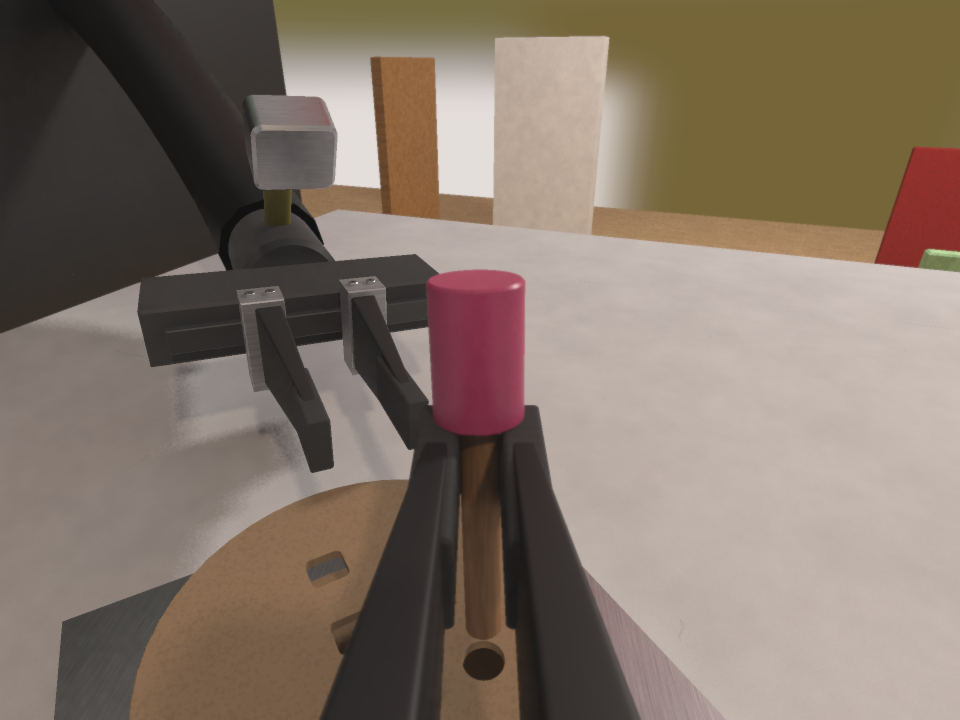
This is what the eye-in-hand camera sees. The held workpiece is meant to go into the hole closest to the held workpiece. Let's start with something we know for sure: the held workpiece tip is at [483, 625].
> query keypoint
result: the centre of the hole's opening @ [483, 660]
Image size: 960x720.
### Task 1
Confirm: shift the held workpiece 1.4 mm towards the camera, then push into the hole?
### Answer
Not yet. Tilt the held workpiece's top 7° towards the camera, pivoting on its tip. Then make that move, and slide it straight in.

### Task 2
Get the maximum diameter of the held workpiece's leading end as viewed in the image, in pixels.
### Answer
36 px

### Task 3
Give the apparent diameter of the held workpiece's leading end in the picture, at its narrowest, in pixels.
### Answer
28 px

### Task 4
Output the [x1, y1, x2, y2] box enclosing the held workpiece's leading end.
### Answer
[465, 611, 501, 639]

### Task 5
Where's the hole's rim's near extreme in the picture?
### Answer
[483, 680]

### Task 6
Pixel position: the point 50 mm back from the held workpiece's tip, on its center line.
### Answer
[479, 428]

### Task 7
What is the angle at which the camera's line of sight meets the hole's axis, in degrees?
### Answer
34°

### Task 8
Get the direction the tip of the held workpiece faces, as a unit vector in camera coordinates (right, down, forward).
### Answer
[0.02, 0.94, 0.35]

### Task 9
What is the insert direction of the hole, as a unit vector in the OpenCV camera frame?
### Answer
[0.00, 0.89, 0.46]

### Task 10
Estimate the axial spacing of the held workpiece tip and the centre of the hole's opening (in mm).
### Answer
10.3 mm

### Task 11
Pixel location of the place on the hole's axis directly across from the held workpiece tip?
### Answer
[483, 630]

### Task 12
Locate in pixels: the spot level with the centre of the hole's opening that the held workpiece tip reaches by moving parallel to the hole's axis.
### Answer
[483, 654]
